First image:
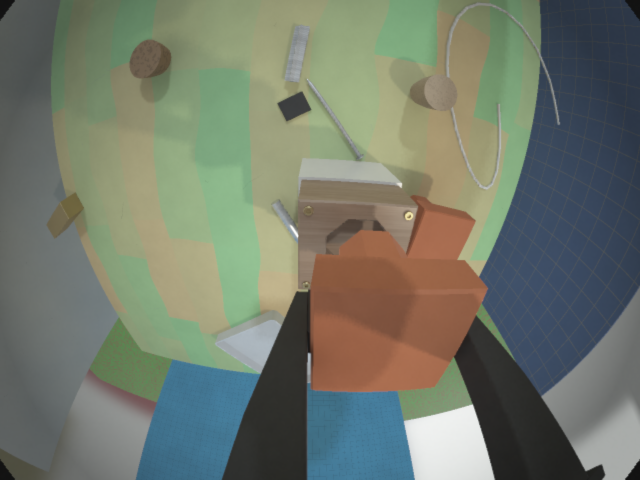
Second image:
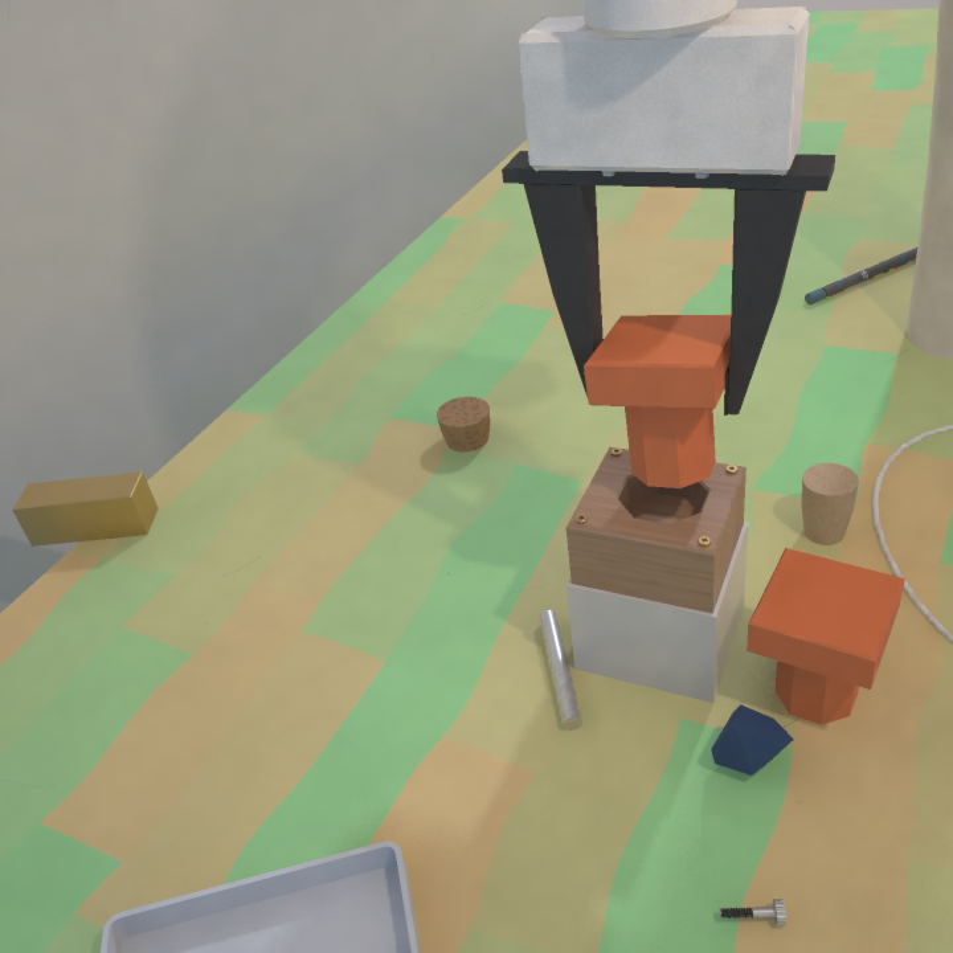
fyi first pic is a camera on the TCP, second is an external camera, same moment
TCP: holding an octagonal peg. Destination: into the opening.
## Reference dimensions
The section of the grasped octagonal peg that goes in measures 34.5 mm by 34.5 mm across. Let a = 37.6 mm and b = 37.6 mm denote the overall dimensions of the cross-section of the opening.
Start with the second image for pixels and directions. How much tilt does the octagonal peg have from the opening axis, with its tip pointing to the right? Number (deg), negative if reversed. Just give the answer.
3

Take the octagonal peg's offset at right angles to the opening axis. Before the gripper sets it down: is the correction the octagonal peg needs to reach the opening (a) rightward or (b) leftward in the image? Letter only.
b

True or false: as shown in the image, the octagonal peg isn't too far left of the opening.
True

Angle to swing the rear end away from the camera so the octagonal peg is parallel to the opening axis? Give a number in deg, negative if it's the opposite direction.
-8

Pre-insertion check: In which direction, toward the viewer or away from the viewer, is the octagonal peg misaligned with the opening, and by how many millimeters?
Away from the viewer, 1 mm

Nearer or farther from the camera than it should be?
farther
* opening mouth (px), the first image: [358, 249]
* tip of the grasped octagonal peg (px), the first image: [370, 260]
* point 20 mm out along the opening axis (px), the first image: [364, 271]
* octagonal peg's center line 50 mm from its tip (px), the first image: [385, 328]
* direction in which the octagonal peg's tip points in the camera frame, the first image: [0.06, -0.42, 0.91]
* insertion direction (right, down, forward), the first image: [-0.02, -0.52, 0.85]
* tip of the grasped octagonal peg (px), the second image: [673, 467]
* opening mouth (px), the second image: [663, 493]
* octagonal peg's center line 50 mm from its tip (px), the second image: [665, 364]
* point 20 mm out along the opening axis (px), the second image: [662, 458]
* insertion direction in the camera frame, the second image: [0.13, 0.79, 0.60]
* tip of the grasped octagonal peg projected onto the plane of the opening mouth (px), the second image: [673, 491]
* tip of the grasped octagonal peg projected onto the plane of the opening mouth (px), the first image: [366, 246]

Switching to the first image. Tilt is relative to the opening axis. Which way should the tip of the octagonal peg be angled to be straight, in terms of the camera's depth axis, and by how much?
Toward the camera, 8°

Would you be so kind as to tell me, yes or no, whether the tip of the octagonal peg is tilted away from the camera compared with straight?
Yes

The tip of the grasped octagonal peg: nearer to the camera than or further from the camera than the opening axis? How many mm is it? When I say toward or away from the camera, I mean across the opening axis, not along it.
nearer, 1 mm

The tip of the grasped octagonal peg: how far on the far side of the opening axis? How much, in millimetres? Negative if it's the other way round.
-1
